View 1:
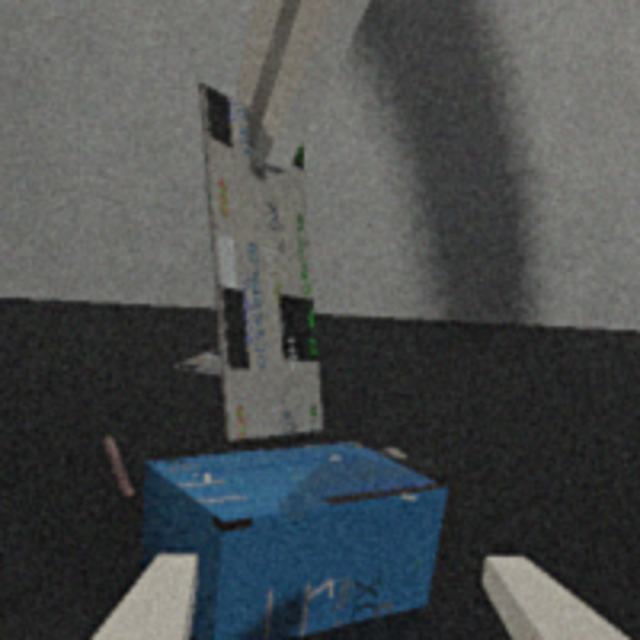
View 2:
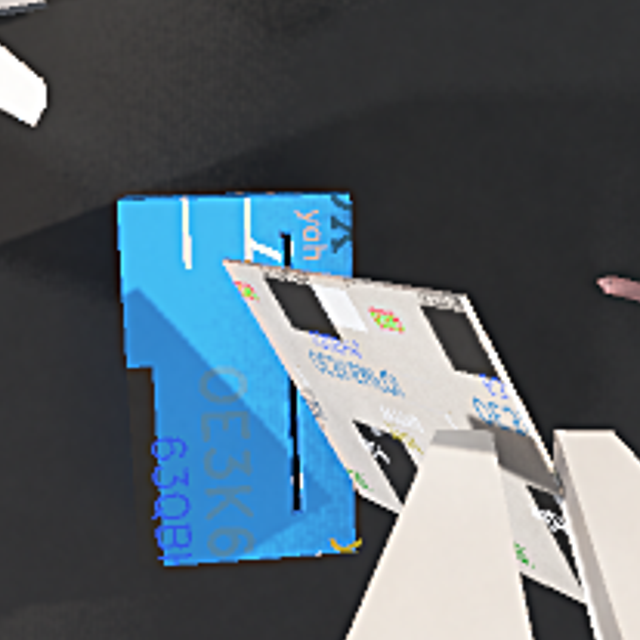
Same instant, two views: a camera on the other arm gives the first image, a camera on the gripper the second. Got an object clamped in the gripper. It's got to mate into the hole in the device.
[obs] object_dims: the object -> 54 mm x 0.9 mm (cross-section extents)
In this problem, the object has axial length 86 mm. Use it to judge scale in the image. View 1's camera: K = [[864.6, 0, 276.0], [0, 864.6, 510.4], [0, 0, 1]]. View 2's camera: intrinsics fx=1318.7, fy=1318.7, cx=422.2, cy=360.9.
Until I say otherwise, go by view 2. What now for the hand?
Tilt the object's back end 18° left, pivoting on its tip. Turn it 29° clockwise, as seen from its back end. Then guide it straight in.

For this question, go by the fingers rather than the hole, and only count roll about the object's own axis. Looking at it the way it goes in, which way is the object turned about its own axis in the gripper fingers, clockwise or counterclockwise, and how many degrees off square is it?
32° counterclockwise

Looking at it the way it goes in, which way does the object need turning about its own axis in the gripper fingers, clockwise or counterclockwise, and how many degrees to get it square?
32° clockwise
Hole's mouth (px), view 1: [276, 464]
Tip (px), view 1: [279, 434]
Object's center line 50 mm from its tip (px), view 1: [265, 250]
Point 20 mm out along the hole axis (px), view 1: [283, 395]
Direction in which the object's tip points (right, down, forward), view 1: [0.07, 0.99, 0.11]
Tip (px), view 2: [295, 381]
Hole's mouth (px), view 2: [292, 374]
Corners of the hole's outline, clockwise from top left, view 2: [283, 238], [290, 238], [301, 505], [294, 506]
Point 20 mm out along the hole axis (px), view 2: [301, 391]
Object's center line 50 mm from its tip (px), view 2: [422, 424]
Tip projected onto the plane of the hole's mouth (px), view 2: [291, 374]
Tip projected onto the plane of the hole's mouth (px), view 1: [276, 464]
